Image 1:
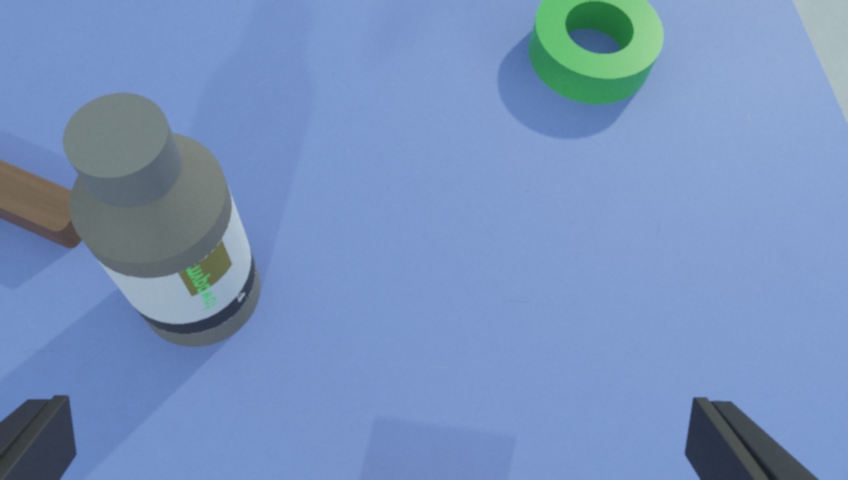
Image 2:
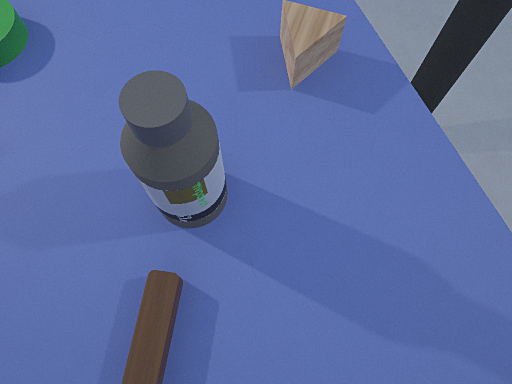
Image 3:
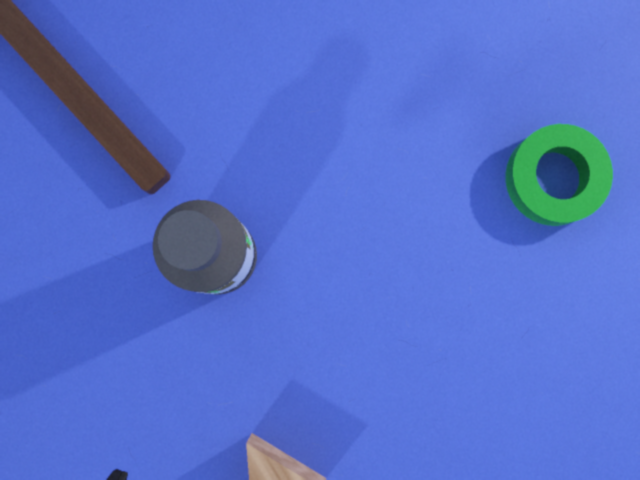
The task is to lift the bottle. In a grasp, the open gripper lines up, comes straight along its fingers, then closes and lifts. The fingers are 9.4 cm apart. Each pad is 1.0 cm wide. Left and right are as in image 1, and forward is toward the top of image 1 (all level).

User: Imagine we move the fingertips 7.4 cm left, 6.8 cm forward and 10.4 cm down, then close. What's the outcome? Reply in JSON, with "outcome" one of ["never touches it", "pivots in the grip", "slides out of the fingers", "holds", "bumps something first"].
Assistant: {"outcome": "slides out of the fingers"}
